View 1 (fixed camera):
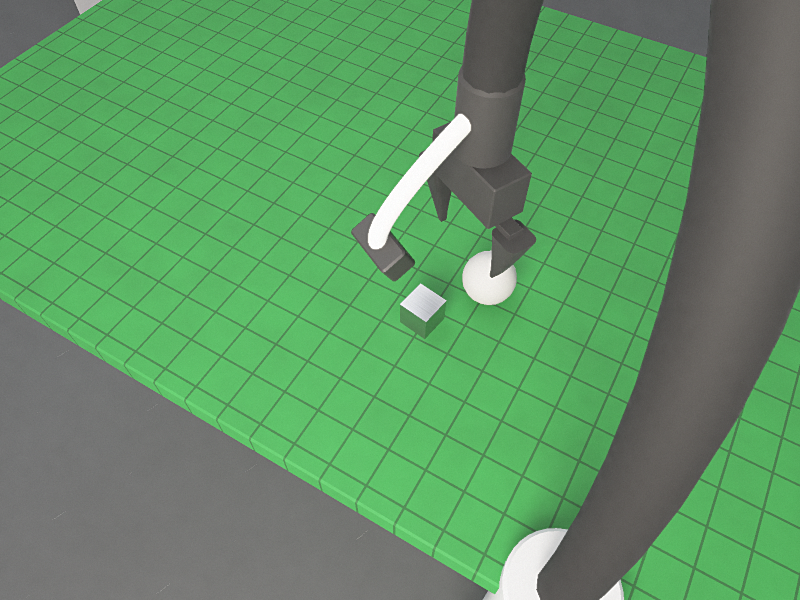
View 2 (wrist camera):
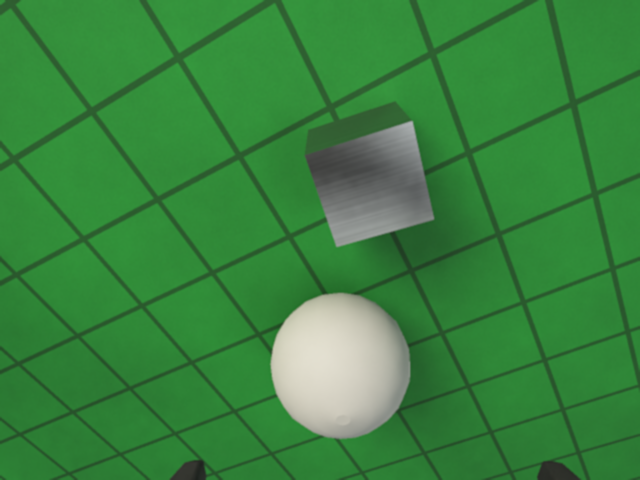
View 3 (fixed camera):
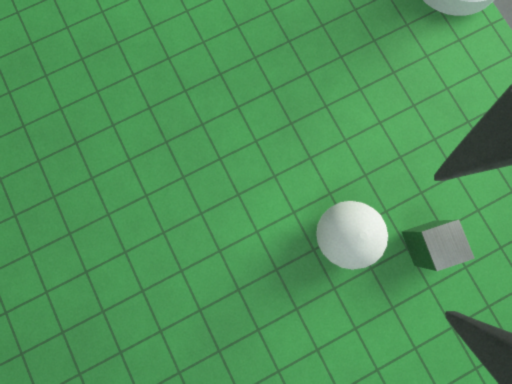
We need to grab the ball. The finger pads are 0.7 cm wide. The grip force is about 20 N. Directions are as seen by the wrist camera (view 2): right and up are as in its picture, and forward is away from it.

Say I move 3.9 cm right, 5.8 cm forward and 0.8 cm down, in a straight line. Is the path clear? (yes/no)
no

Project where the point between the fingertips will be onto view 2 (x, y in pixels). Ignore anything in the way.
(461, 404)
